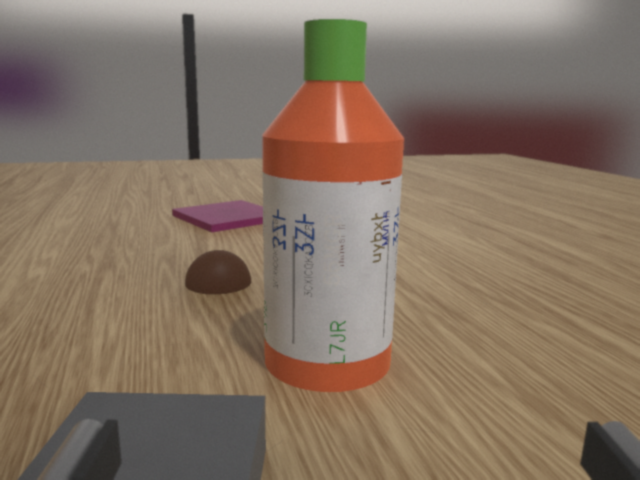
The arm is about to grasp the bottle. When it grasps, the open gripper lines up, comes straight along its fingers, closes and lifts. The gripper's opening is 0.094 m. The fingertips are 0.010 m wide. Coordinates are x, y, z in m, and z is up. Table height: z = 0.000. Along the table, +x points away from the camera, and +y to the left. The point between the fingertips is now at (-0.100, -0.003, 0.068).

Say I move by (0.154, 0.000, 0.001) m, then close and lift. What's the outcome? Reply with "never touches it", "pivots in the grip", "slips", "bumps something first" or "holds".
holds
